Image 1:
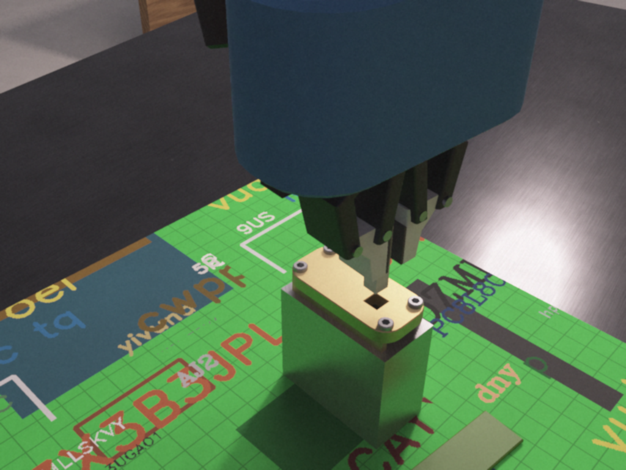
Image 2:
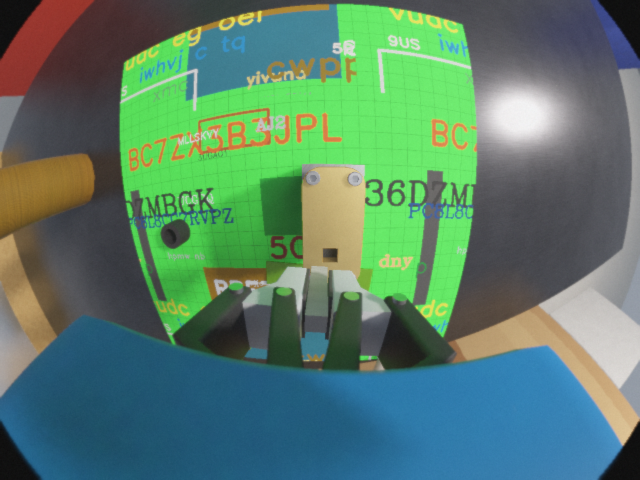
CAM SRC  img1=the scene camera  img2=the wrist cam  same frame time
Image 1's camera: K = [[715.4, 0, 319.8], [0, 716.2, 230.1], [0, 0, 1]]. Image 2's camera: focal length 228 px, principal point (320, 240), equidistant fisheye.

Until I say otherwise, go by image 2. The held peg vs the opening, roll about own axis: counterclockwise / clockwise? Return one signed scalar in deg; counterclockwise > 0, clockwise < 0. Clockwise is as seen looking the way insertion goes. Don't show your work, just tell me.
-3
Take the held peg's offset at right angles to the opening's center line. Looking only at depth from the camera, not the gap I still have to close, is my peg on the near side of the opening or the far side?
It's on the far side.
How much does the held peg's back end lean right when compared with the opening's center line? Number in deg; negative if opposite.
0
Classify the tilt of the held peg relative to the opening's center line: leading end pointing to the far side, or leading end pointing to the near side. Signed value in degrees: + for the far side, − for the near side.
0
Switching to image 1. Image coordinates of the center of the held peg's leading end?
(375, 286)
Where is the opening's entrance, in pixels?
(376, 301)
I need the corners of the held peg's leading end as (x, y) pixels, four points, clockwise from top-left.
(363, 285), (375, 278), (387, 287), (375, 294)
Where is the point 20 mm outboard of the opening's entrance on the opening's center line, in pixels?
(379, 265)
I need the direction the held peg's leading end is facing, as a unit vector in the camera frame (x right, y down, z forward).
[-0.02, 0.81, 0.59]
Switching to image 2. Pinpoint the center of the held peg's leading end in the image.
(319, 273)
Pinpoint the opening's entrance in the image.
(330, 255)
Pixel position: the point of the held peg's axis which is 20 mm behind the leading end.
(317, 297)
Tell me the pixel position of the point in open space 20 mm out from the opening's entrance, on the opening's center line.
(330, 273)
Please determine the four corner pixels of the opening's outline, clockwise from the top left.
(322, 248), (337, 248), (337, 262), (322, 262)
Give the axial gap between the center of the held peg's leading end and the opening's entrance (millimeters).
14
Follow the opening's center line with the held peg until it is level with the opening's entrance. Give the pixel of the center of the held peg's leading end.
(319, 261)
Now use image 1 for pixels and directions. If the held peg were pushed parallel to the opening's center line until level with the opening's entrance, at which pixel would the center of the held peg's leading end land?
(373, 310)
